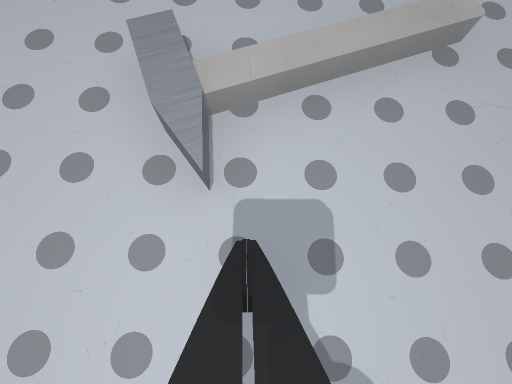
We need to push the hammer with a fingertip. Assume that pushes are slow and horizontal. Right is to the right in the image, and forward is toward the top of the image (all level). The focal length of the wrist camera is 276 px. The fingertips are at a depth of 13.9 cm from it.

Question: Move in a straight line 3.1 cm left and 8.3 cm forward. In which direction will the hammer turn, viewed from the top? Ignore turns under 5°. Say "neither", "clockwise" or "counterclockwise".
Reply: clockwise

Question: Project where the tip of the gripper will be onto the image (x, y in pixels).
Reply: (195, 106)
